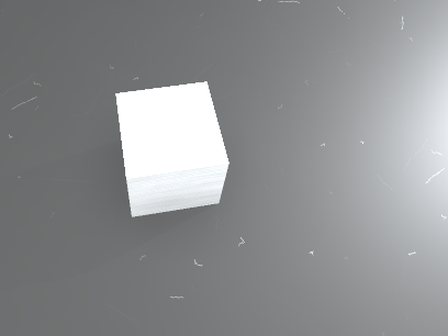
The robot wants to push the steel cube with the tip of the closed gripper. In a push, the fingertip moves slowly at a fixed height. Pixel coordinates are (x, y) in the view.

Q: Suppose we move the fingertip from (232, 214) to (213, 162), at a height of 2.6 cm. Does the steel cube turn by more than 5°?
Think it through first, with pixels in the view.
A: In the view, it goes mostly up.
The center of mass is at (168, 150).
The push's line passes right of the center of mass.
Pushing up, right of the center of mass, turns it counterclockwise.
Answer: Yes.
